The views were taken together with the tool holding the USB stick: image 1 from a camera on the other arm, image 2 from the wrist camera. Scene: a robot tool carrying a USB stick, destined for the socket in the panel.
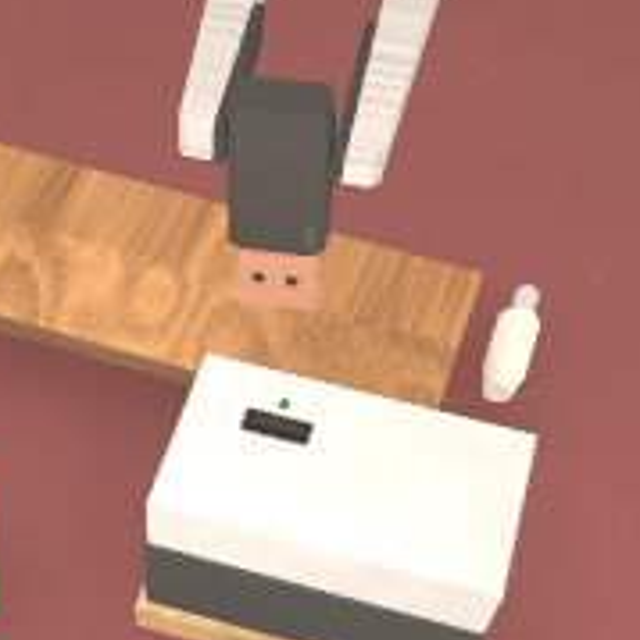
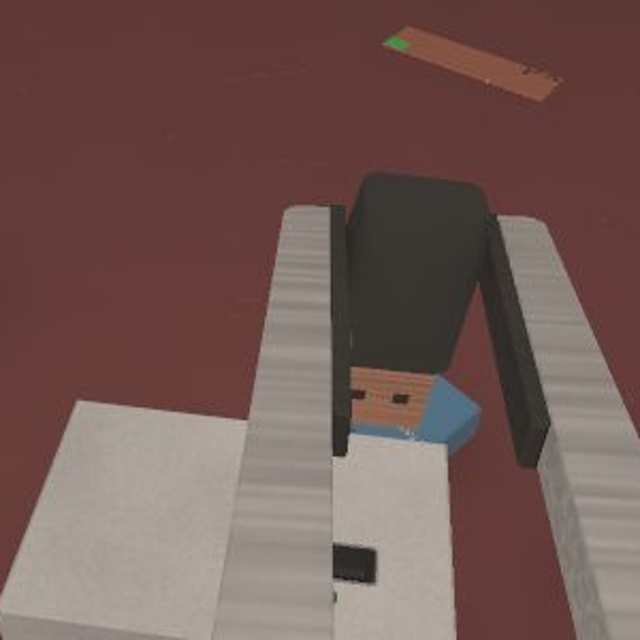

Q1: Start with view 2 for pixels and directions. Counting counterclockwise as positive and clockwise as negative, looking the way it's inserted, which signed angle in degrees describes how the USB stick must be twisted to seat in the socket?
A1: -4°
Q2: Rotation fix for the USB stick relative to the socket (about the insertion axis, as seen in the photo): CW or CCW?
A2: CW
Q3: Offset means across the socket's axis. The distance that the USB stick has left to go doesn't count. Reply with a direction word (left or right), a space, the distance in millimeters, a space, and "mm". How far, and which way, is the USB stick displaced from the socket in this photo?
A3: right 2.5 mm
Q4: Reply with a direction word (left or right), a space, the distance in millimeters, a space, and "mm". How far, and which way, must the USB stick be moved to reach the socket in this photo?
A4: left 2.5 mm
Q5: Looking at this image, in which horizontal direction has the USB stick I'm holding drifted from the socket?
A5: To the right.
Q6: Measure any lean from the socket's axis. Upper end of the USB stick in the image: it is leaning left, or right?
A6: right
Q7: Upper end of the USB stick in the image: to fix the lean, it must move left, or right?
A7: left
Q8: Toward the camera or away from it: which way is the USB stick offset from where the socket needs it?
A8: Away
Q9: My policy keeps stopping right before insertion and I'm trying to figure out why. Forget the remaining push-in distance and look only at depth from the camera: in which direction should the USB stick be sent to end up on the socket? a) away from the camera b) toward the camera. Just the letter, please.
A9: b
